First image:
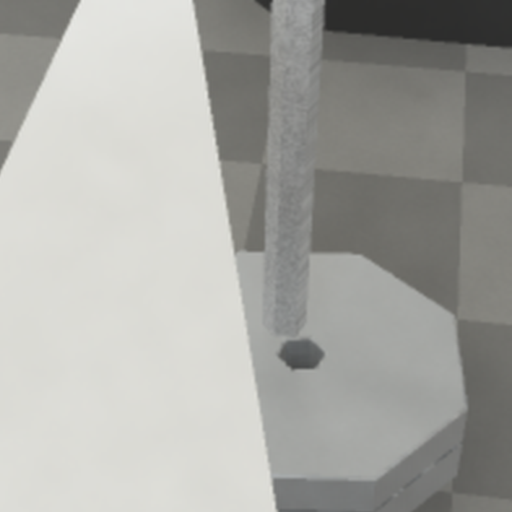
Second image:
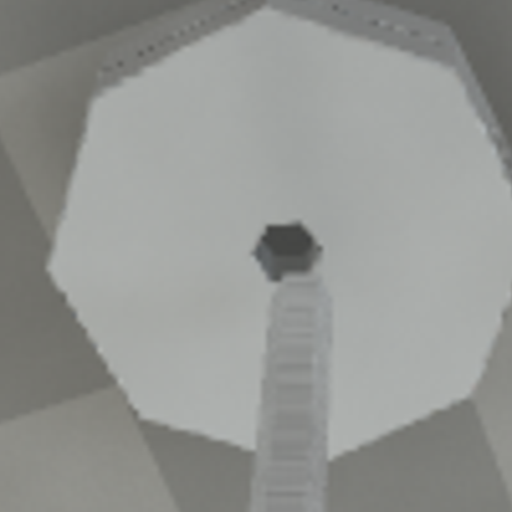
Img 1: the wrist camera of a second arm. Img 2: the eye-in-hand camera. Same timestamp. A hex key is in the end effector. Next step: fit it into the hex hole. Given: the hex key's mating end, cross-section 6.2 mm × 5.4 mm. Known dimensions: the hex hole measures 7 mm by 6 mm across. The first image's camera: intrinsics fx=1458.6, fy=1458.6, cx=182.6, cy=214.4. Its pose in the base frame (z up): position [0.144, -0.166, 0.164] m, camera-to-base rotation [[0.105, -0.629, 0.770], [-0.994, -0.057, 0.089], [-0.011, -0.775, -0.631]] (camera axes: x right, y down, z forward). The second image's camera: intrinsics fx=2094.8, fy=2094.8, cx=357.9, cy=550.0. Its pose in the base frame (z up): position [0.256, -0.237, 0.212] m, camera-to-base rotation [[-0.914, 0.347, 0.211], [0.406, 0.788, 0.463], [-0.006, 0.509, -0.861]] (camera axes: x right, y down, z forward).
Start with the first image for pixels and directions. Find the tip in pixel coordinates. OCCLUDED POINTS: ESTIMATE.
x=283, y=325

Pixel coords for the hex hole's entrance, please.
x=301, y=352

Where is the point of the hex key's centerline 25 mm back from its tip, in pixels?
x=290, y=187

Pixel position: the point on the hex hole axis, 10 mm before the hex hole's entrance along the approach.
x=304, y=301

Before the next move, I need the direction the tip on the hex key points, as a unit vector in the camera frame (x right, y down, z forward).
[0.01, 0.78, 0.63]

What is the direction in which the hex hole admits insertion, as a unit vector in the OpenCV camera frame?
[0.01, 0.78, 0.63]

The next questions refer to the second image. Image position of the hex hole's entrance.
x=286, y=253

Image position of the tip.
x=302, y=297

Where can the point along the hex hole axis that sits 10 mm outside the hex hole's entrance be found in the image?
x=283, y=293

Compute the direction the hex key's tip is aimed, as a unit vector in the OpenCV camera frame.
[0.01, -0.51, 0.86]

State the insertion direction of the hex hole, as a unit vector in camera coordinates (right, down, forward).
[0.01, -0.51, 0.86]

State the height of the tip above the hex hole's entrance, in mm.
5.8

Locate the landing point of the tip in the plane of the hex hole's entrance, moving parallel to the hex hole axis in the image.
x=303, y=273

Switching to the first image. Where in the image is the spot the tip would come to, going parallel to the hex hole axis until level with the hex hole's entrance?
x=282, y=354

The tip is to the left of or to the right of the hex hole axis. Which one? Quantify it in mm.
2.7 mm left

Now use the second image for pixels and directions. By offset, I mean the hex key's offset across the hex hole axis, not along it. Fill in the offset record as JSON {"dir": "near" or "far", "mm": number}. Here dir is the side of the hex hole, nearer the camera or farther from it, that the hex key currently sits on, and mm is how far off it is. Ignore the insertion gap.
{"dir": "far", "mm": 2.0}
